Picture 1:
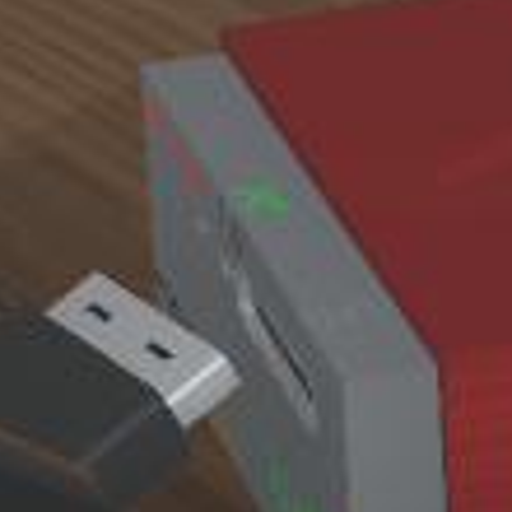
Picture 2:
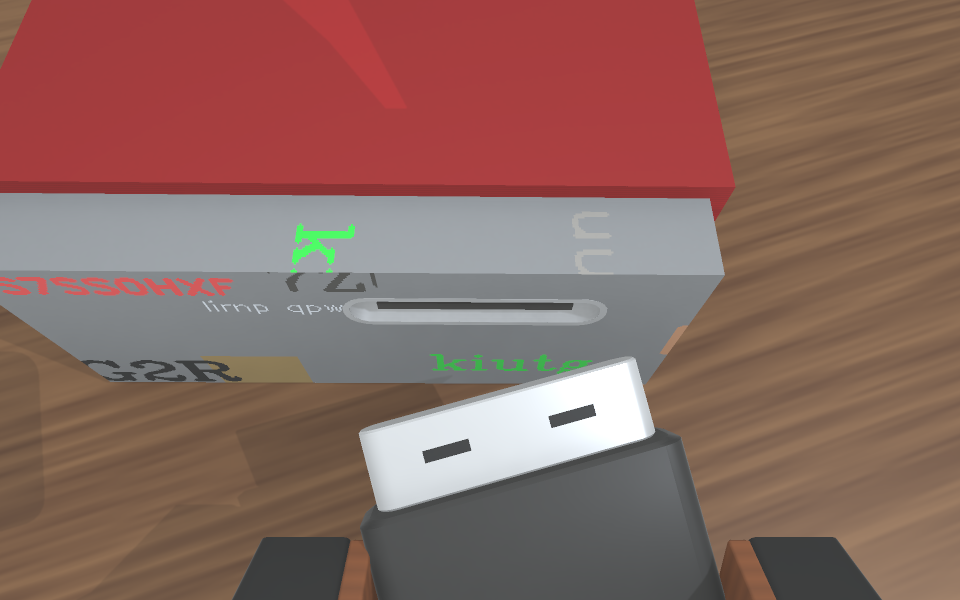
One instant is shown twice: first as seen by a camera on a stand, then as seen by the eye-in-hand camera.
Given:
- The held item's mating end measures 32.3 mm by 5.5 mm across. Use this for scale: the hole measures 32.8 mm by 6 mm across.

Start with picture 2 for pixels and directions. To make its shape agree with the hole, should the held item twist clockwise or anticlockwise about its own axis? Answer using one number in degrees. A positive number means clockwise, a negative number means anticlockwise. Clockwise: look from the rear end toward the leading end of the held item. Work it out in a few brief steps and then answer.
Across its leading end, its midline runs from (359, 430) to (631, 356)
Matched to the hole, that would run from (359, 431) to (631, 356)
So it's rolled about 1° anticlockwise
Final answer: 1
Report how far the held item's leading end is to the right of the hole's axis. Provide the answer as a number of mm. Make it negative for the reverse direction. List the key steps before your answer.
Leading end at (497, 393), hole at (475, 312)
Gap along the axis ≈ 13.4 mm
Pushed straight in, it lands at (496, 288)
Its miss has a component of 21.1 px to the right
Scale that way ≈ 7.87 px/mm
Offset = 21.1 / 7.87 = 2.7 mm
Final answer: 2.7
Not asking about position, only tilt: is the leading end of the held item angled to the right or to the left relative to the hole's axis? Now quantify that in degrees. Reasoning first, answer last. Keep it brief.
Leading end at (497, 393)
20 mm back along its center line: (543, 566)
If it were straight, that would be at (500, 586)
The difference has a component of 47.6 px to the right
At about 9.47 px/mm, that's 47.6 / 9.47 = 5.0 mm
Its rear end leans asin(5.0 / 20) = 14° that way, so its leading end points to the left
Final answer: 14° left
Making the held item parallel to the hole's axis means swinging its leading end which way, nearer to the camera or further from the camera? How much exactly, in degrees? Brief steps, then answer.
If it were straight, the held item would be seen about 71° from end-on
It's seen about 96° from end-on
Its rear end leans 96 - 71 = 25° further from the camera, so its leading end points nearer to the camera
Final answer: 25° further
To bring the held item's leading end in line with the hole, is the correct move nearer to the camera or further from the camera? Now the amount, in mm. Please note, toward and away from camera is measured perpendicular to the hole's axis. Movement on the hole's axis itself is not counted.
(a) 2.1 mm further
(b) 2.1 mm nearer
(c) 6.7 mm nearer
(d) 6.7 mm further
d
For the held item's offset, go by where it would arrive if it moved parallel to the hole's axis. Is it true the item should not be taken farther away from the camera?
No
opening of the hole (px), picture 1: (275, 350)
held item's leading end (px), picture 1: (166, 326)
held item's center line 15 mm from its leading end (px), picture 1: (68, 406)
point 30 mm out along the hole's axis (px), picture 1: (26, 392)
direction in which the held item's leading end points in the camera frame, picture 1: [0.78, -0.58, 0.24]
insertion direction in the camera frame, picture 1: [0.98, -0.14, 0.14]
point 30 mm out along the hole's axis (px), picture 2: (474, 556)
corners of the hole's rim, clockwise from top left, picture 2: (347, 301), (602, 302), (594, 322), (354, 321)
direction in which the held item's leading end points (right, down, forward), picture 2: [-0.26, -0.97, 0.04]
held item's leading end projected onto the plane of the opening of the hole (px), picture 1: (278, 307)
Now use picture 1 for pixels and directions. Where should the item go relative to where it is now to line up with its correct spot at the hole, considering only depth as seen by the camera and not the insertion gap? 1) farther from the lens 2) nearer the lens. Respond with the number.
1
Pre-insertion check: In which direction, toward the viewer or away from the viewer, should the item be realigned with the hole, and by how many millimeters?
Away from the viewer, 5.4 mm
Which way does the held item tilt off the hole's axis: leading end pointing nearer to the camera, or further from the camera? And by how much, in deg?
3° further
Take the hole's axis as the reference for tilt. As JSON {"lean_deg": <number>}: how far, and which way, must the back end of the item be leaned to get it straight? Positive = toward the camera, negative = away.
{"lean_deg": -3}
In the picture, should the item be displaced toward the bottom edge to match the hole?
Yes
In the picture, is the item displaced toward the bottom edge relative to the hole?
No
